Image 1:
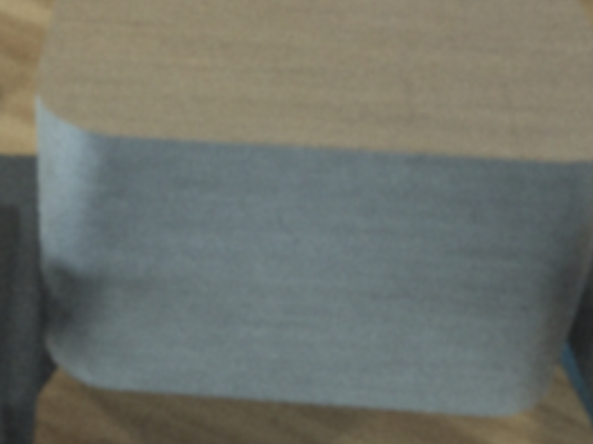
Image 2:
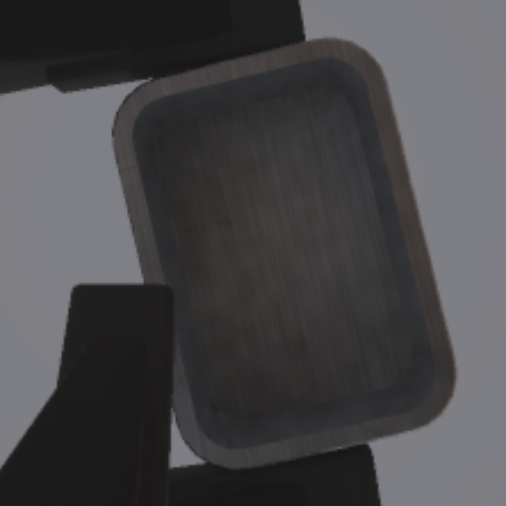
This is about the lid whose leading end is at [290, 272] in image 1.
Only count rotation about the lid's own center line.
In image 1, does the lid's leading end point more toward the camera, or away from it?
Away

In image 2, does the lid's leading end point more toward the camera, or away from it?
Toward

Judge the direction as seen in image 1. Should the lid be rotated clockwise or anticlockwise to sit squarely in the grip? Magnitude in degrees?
4° anticlockwise
